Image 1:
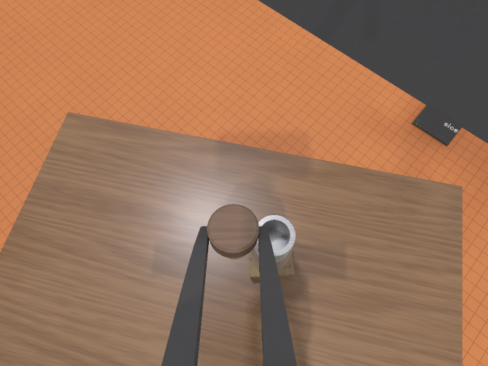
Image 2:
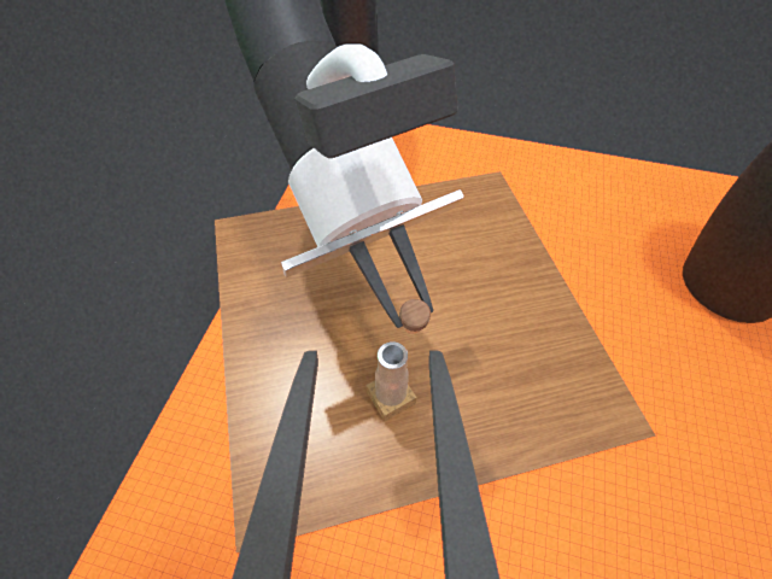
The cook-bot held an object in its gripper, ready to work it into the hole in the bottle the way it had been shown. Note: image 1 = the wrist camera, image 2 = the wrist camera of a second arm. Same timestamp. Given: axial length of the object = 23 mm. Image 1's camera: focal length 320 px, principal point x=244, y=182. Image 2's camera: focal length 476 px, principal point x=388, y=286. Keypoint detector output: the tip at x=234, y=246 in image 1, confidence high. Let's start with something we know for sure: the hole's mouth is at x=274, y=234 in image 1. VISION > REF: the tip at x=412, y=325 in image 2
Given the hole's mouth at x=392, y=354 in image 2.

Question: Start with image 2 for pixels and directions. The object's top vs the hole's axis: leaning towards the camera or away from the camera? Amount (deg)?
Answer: Towards, 9°
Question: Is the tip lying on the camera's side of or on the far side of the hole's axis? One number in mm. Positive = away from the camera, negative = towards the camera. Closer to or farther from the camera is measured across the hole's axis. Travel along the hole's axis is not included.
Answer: 17
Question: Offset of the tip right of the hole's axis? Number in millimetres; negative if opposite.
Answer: 12
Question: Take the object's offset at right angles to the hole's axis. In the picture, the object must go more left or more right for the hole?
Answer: More left
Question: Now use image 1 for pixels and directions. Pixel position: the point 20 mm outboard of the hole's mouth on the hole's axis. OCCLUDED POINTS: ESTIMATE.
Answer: x=276, y=225
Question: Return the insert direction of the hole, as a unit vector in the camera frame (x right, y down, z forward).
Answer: [0.04, 0.35, 0.94]
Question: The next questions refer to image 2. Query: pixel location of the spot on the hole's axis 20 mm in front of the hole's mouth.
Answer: x=393, y=340
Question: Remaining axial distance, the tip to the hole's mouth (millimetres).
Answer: 13 mm
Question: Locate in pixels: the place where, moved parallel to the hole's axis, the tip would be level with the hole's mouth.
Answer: x=411, y=335
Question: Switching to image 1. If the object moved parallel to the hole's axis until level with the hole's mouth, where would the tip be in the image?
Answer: x=236, y=250
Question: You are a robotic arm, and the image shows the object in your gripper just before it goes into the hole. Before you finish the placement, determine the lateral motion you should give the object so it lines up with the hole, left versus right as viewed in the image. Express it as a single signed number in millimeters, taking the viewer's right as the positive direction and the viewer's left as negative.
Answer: +19 mm
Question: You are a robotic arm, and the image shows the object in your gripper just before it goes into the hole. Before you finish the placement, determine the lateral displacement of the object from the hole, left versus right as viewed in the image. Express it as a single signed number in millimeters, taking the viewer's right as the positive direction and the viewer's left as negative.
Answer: -19 mm
